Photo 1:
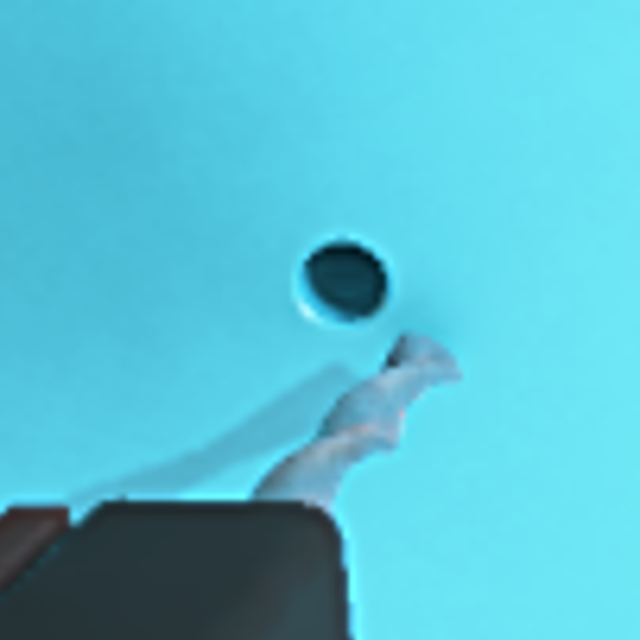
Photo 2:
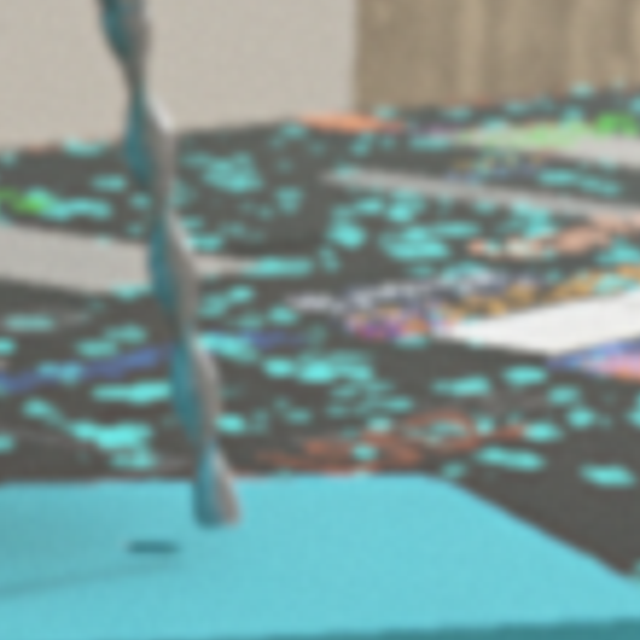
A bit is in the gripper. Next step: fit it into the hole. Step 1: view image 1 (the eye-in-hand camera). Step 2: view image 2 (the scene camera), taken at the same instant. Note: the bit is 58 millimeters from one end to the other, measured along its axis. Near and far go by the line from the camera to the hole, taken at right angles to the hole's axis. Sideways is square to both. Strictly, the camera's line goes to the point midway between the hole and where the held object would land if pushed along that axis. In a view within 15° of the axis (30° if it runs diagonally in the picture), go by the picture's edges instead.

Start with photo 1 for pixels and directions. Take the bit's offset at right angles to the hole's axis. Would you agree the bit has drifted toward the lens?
No
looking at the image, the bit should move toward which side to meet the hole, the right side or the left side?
the left side
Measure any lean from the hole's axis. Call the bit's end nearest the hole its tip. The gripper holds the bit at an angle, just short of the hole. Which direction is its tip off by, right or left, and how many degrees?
Right, 11 degrees
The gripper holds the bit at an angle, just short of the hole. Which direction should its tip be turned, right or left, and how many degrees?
Left, 11 degrees
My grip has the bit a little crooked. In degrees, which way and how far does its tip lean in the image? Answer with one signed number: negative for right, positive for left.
-11°
